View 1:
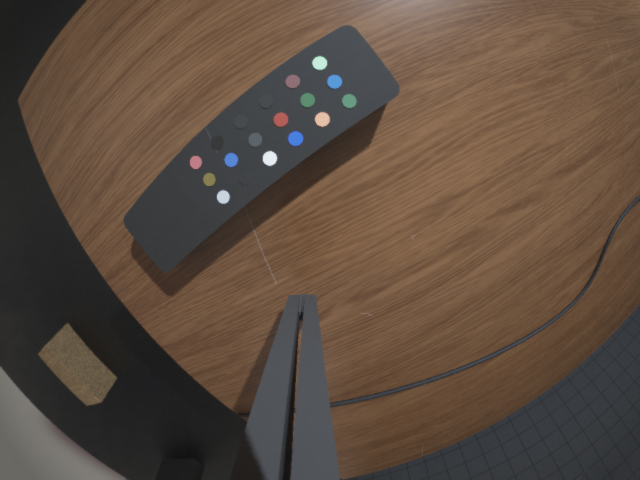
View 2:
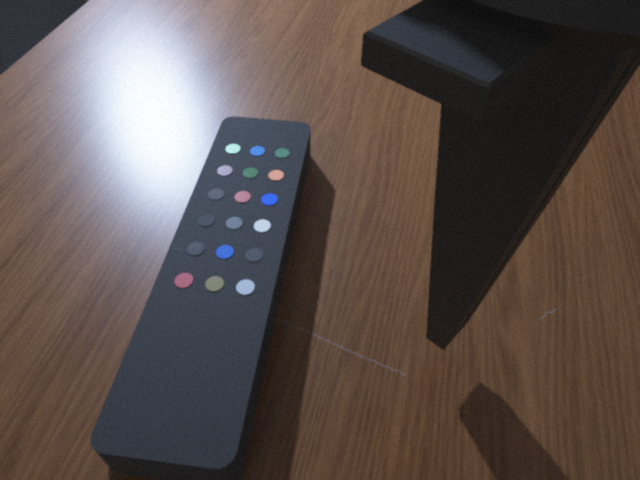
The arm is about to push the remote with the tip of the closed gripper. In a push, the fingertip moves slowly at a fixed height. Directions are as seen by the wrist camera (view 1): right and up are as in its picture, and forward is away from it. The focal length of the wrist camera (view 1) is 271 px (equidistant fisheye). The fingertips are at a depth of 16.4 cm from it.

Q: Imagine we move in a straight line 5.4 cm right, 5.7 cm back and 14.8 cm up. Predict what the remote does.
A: It slides, and turns counterclockwise by about 10° (seen from above).

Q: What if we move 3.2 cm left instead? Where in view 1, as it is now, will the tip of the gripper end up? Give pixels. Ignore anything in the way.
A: [251, 297]

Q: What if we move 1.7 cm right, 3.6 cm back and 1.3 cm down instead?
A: [332, 339]

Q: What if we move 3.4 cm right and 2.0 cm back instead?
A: [362, 305]

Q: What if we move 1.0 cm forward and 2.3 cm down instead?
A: [304, 328]
